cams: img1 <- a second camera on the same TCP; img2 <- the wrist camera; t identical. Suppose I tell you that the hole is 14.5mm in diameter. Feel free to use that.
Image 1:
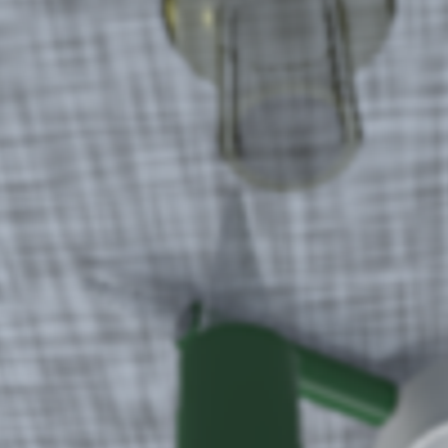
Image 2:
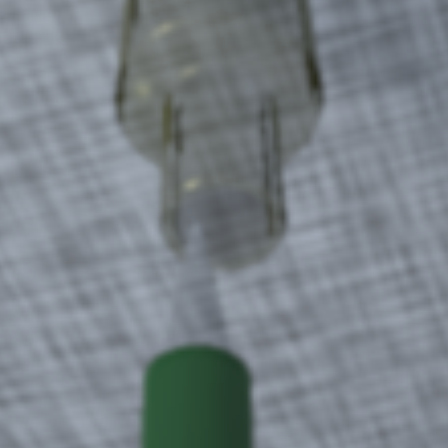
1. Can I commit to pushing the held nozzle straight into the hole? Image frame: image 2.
Not yet. Move the held nozzle 3.8 mm right and 6.7 mm to the far side. Then push it straight in.
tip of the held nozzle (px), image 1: (234,196)
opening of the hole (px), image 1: (290,139)
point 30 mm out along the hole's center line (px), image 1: (302,302)
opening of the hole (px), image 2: (223,226)
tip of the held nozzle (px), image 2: (196,229)
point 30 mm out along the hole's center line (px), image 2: (228,376)
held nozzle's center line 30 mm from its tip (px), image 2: (197,389)
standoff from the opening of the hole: 8.4 mm
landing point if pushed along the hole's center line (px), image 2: (196,191)
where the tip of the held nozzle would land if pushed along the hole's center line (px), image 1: (233,154)
